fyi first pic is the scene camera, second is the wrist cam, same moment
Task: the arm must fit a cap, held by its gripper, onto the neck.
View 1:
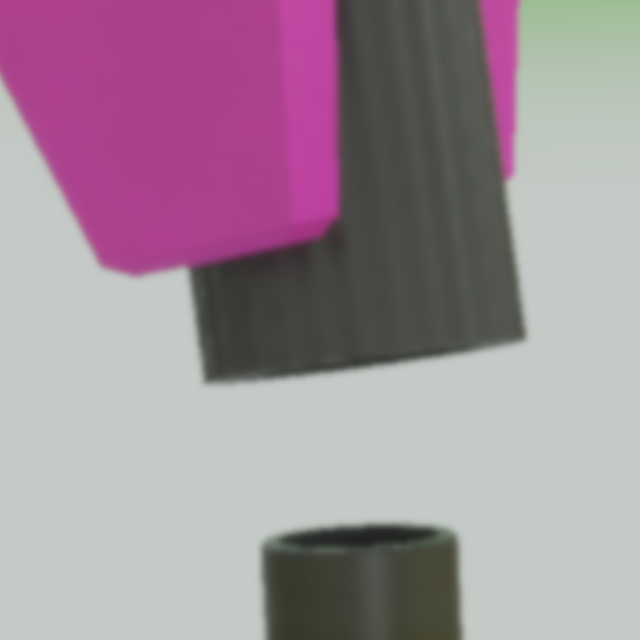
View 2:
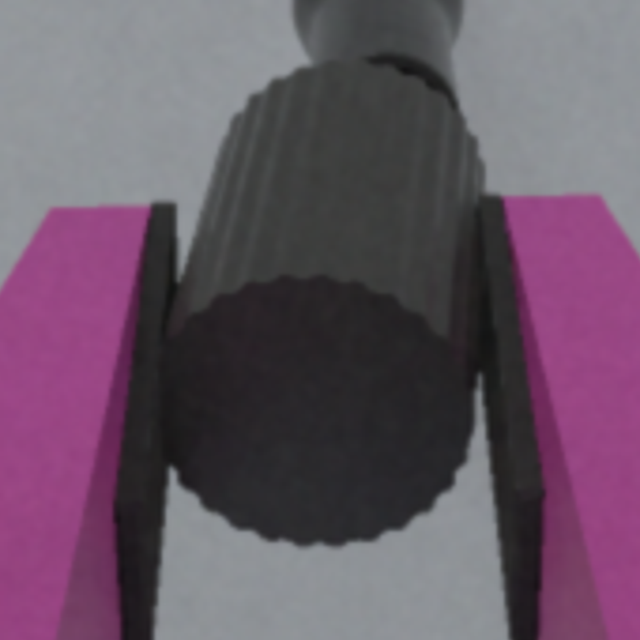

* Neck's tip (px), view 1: (359, 536)
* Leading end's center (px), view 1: (366, 362)
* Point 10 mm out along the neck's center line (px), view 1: (350, 353)
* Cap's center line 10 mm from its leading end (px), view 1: (340, 181)
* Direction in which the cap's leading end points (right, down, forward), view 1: [0.14, 0.99, 0.00]
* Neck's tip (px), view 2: (384, 125)
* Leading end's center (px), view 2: (351, 180)
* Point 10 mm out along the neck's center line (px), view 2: (387, 183)
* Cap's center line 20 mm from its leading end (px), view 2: (319, 368)
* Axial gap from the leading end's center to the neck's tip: 9 mm
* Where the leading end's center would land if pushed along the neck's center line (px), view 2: (350, 127)
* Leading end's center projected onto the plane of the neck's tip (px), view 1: (373, 530)
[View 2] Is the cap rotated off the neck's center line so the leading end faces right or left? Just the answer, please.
Right
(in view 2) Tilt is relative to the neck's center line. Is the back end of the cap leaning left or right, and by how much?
Left, 6°
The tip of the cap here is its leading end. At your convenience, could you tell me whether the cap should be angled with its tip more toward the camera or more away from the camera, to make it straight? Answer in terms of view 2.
Away
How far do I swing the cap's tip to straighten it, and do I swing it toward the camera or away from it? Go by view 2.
8°, away from the camera
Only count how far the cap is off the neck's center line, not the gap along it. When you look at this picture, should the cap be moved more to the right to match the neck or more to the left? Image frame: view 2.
right
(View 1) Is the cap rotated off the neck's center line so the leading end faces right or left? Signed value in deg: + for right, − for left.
+5
